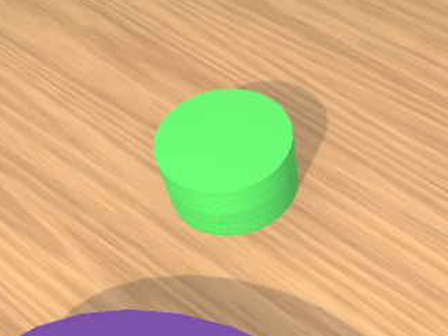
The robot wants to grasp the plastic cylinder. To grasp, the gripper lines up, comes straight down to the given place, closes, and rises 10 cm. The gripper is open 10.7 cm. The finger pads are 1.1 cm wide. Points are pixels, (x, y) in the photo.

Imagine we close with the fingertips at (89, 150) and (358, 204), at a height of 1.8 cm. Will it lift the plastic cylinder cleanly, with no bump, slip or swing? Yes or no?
Yes
